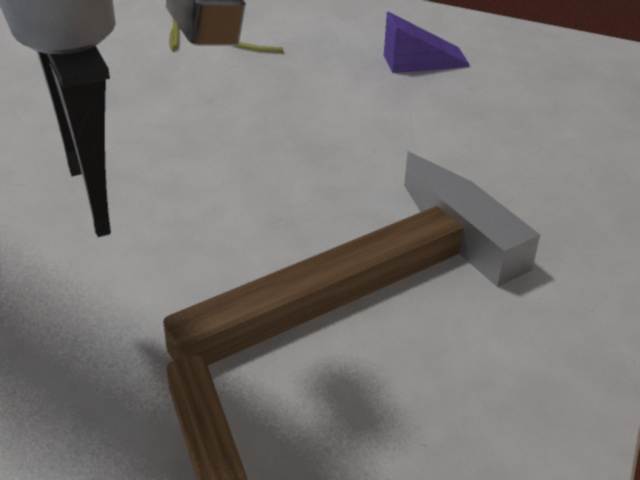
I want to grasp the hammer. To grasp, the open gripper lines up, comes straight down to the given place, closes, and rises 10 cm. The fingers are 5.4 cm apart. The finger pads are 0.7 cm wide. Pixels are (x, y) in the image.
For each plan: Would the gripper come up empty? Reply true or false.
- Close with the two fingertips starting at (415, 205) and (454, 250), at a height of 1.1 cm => false
